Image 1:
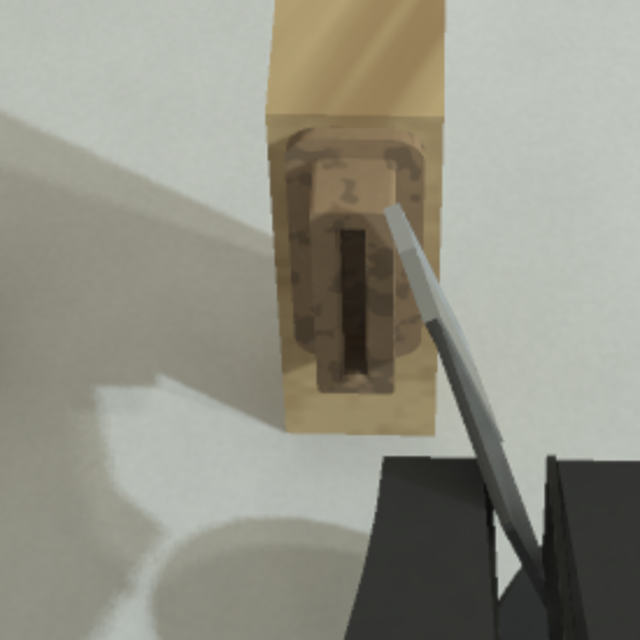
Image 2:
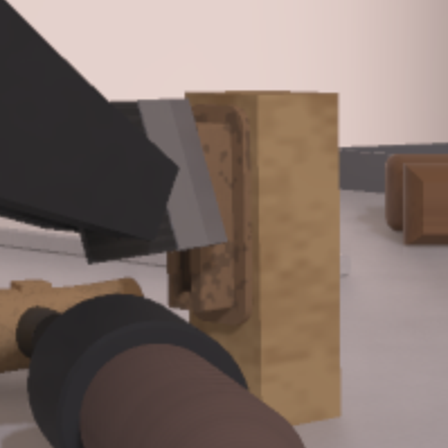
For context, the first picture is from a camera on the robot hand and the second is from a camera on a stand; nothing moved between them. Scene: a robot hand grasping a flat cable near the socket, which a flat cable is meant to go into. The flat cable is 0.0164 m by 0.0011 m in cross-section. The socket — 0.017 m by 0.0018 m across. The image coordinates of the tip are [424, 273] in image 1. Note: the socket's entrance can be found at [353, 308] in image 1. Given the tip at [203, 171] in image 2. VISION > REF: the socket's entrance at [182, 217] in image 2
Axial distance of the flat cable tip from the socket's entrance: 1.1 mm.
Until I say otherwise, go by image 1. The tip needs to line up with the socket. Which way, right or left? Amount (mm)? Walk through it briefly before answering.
Tip at [424, 273], socket at [353, 308]
Gap along the axis ≈ 1.1 mm
Pushed straight in, it lands at [425, 260]
Its miss has a component of 69.5 px right
Scale that way ≈ 14.08 px/mm
Offset = 69.5 / 14.08 = 4.9 mm
Answer: 4.9 mm left
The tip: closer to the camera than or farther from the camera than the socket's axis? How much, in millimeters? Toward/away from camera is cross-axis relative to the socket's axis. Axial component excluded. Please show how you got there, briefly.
Image 1: tip at [424, 273], socket at [353, 308]
Image 2: tip at [203, 171], socket at [182, 217]
Let g be the gap along the axis, d the offset away from image 1's camera, and s the offset to the right in image 1
s ≈ 4.9 mm
In image 1 it looks -2.7 mm out along the axis: 0.79 g + 0.62 d - 0.01 s = -2.7
In image 2 it looks -4.9 mm across the axis (down is positive): 0.99 d + 0.14 s = -4.9
Solving: g = 1.1 mm, d = -5.6 mm
Answer: 5.6 mm closer
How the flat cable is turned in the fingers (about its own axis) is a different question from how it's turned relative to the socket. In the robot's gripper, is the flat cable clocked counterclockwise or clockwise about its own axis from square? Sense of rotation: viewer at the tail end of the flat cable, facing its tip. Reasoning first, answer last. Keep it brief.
Across its tip, its midline runs from [417, 276] to [432, 270]
Square in the fingers, that would run from [416, 274] to [432, 271]
So it's rolled about 17° counterclockwise
Answer: Counterclockwise
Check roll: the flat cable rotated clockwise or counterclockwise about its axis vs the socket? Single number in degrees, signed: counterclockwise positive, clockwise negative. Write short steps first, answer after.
Across its tip, its midline runs from [417, 276] to [432, 270]
Matched to the socket, that would run from [416, 274] to [432, 271]
So it's rolled about 17° counterclockwise
Answer: +17
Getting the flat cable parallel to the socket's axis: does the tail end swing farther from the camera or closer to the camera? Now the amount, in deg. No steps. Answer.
1° farther
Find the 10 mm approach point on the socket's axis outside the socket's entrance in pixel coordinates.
[348, 422]
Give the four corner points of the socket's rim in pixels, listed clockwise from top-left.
[339, 231], [365, 232], [367, 378], [343, 377]
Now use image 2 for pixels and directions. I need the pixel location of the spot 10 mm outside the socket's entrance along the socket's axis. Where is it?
[113, 223]
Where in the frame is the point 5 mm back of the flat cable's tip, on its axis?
[179, 173]
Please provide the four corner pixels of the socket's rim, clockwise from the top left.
[175, 141], [186, 142], [189, 293], [179, 291]
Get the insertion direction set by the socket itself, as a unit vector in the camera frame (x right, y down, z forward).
[0.65, -0.16, 0.75]
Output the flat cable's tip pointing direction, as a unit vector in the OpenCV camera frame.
[0.40, -0.18, 0.90]
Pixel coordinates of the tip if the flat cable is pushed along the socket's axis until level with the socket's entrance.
[211, 170]
